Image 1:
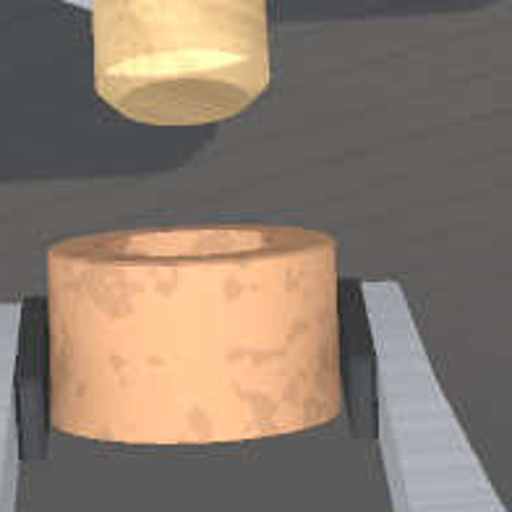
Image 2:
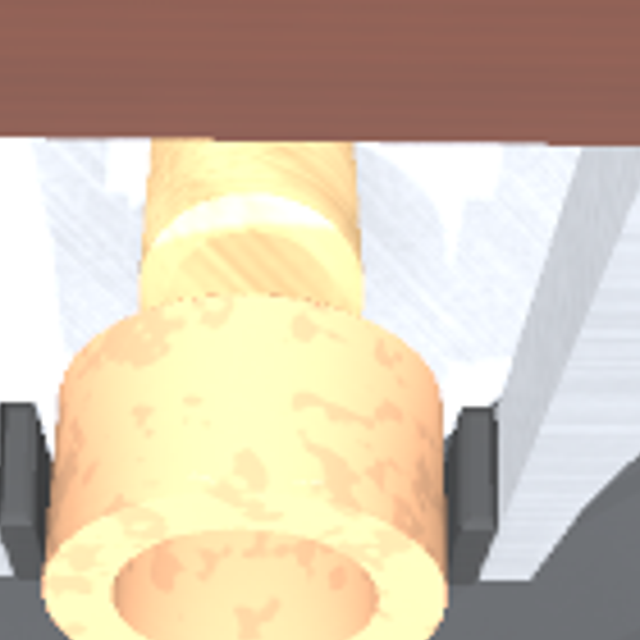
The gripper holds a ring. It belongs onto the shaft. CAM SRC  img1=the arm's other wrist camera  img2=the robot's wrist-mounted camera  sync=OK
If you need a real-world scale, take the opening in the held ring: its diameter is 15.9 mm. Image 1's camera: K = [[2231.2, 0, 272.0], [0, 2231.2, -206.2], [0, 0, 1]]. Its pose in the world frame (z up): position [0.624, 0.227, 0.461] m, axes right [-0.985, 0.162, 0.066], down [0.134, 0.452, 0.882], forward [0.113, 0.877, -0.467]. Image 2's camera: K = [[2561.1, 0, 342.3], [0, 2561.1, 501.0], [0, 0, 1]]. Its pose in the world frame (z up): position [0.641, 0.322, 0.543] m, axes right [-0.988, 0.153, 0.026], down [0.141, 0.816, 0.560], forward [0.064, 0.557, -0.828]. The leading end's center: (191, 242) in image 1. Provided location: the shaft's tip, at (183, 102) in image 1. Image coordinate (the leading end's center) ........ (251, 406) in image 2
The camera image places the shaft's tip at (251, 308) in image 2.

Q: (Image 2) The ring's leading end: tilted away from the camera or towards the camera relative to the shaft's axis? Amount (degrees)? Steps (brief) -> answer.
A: If it were straight, the ring would be seen about 32° from end-on
It's seen about 56° from end-on
Its tail end leans 56 - 32 = 24° away from the camera, so its leading end points towards the camera
So: Towards, 24°
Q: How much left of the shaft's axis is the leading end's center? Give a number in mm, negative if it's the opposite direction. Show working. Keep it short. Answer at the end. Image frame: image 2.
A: Leading end at (251, 406), shaft at (251, 308)
Gap along the axis ≈ 12.3 mm
Pushed straight on, it lands at (251, 308)
Its miss has a component of 0.7 px right
Scale that way ≈ 15.07 px/mm
Offset = 0.7 / 15.07 = 0.0 mm
So: 0.0
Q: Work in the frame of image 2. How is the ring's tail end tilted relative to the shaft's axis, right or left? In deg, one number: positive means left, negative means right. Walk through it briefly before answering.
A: Leading end at (251, 406)
10 mm back along its center line: (246, 543)
If it were straight, that would be at (250, 495)
The difference has a component of 3.4 px left
At about 16.74 px/mm, that's 3.4 / 16.74 = 0.2 mm
Its tail end leans asin(0.2 / 10) = 1° that way, so its leading end points right
So: 1
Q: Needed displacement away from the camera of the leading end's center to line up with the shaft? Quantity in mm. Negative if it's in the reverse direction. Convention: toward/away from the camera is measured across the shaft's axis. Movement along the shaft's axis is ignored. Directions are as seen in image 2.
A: 0.0
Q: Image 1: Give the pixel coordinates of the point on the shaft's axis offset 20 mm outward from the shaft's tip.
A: (195, 334)
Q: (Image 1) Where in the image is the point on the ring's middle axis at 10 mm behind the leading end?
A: (195, 364)
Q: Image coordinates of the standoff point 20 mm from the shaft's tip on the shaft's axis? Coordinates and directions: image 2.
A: (250, 474)
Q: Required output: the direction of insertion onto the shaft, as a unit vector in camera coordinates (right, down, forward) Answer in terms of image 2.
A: [-0.03, -0.56, 0.83]
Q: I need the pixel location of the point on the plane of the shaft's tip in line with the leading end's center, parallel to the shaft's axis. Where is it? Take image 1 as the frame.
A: (184, 102)
